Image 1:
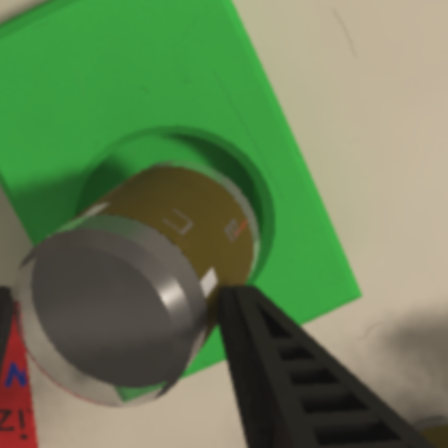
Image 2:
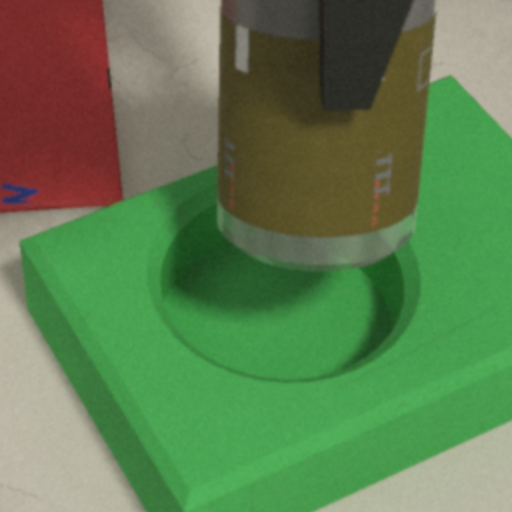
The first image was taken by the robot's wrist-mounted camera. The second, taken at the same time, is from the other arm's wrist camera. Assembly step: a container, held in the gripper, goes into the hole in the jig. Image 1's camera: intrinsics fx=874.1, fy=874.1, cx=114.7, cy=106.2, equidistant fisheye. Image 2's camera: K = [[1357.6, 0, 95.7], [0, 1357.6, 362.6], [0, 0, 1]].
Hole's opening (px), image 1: (170, 228)
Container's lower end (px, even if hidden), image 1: (186, 231)
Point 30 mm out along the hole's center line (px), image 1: (181, 296)
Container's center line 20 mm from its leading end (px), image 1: (145, 274)
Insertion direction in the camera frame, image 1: [0.00, -0.21, 0.98]
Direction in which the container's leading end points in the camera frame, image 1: [0.39, -0.20, 0.90]
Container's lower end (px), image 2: (314, 233)
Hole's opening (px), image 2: (282, 271)
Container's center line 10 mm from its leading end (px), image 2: (318, 166)
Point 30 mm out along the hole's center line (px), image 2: (300, 121)
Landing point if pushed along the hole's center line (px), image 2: (307, 282)
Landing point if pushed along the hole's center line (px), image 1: (182, 211)
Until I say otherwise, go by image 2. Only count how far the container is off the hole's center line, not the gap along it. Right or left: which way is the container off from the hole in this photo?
It's off to the right.
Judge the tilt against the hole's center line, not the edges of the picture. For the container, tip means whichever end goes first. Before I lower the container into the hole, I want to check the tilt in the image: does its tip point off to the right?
Yes
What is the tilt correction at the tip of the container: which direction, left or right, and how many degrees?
Left, 4°
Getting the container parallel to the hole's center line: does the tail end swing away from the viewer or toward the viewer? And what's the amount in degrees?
22 degrees toward
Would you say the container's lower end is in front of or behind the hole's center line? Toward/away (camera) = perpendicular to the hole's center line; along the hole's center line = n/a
In front
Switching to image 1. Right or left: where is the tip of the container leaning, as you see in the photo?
right
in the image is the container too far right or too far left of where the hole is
too far right
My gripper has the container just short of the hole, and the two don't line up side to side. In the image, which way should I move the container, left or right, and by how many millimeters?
Left, 2.8 mm
